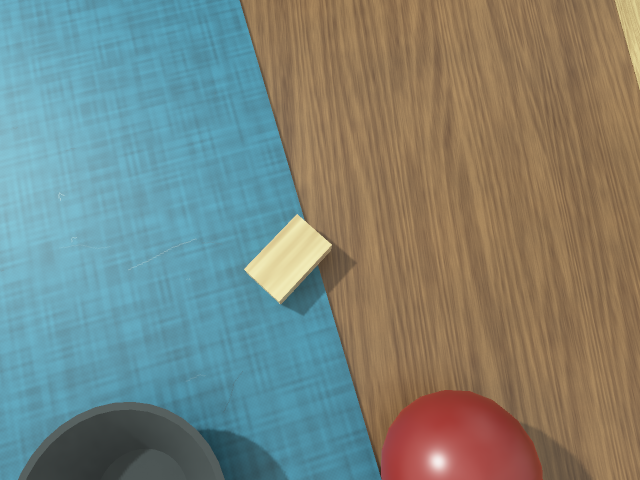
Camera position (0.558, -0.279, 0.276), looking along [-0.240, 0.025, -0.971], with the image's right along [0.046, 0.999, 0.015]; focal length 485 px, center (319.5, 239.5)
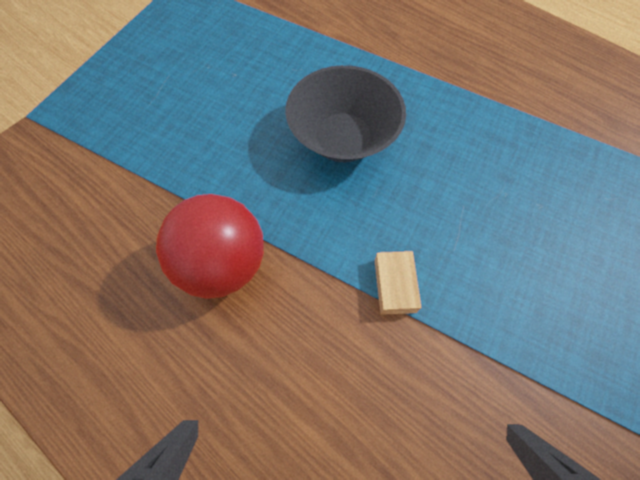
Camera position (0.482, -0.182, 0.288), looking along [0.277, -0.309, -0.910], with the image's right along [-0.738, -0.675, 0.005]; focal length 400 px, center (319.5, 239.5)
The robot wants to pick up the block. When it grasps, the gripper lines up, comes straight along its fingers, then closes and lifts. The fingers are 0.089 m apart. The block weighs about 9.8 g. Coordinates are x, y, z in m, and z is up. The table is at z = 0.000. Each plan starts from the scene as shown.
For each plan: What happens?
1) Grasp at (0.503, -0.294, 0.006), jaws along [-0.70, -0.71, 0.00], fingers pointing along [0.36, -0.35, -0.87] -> It's held firmly, and lifts cleanly.
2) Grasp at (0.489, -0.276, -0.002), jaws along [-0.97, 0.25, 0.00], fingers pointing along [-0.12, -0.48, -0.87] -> A finger hits the table on the way in.
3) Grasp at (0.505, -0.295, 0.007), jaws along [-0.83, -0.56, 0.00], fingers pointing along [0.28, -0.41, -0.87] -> It's held firmly, and lifts cleanly.
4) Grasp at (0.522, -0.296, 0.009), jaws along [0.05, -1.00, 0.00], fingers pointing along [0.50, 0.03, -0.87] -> It slips out as the fingers close.
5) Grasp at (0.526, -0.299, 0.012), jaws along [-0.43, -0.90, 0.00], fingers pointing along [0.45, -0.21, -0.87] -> It slips out as the fingers close.
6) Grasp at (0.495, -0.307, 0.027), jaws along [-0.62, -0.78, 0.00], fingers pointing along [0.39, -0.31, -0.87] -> The fingers miss it, and close on air.
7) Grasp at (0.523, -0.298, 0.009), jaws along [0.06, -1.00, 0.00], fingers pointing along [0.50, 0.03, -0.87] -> It slips out as the fingers close.
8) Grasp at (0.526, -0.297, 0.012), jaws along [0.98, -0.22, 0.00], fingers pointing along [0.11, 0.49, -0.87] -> A finger hits the block on the way in.
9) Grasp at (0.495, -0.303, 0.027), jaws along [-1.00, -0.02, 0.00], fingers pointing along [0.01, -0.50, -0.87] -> The fingers miss it, and close on air.
